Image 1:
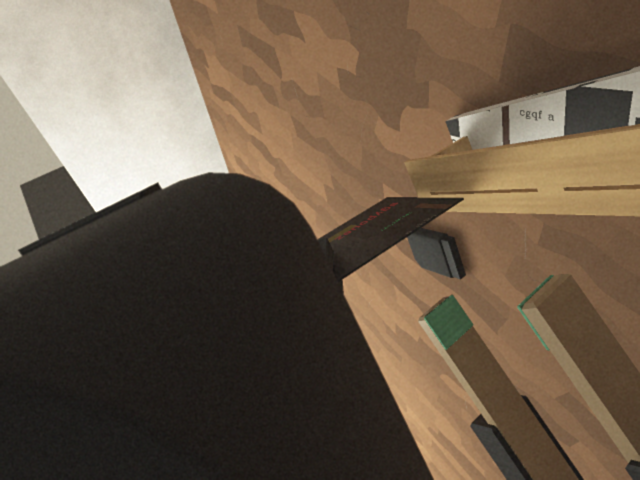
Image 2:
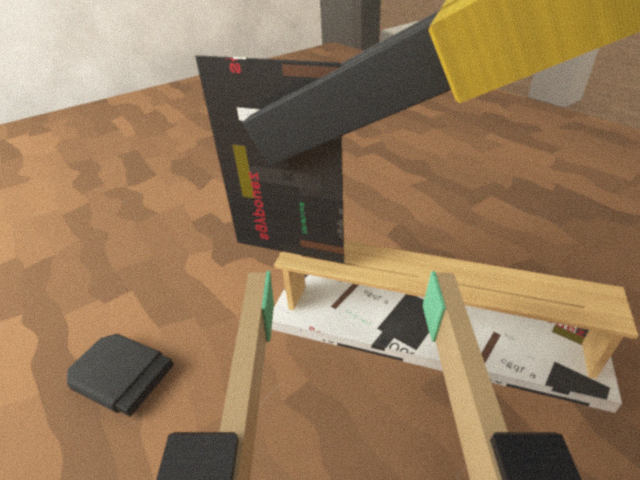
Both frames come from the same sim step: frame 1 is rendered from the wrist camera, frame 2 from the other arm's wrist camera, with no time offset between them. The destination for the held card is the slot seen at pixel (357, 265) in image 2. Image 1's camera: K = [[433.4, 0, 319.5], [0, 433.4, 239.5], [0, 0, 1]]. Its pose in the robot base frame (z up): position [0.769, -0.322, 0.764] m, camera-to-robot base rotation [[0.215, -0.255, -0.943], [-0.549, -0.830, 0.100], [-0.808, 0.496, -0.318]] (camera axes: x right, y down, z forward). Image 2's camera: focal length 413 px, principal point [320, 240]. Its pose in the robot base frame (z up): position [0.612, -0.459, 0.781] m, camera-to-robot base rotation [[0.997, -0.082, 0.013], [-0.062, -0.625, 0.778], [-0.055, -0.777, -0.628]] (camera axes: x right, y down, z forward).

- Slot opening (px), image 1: [476, 192]
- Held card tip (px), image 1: [421, 197]
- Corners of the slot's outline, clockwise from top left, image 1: [431, 192], [534, 188], [535, 192], [432, 194]
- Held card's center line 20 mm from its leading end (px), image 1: [387, 219]
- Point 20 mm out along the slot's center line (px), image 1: [438, 217]
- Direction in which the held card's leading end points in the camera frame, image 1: [0.81, -0.49, 0.32]
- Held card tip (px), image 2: [288, 252]
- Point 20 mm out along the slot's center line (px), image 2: [357, 230]
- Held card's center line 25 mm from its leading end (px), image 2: [283, 208]
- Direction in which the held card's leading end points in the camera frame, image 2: [0.05, 0.78, 0.62]
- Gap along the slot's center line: 2 mm
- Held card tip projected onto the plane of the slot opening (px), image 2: [289, 255]
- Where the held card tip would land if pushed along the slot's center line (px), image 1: [423, 196]
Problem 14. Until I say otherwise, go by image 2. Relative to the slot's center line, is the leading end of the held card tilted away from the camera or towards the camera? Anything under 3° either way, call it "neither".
neither
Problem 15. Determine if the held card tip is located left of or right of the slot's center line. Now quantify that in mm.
31 mm left
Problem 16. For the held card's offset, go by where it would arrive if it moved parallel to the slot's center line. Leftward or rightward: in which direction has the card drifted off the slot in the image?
Leftward
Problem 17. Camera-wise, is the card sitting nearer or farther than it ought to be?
farther
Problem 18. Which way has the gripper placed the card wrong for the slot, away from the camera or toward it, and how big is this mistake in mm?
Away from the camera, 11 mm.
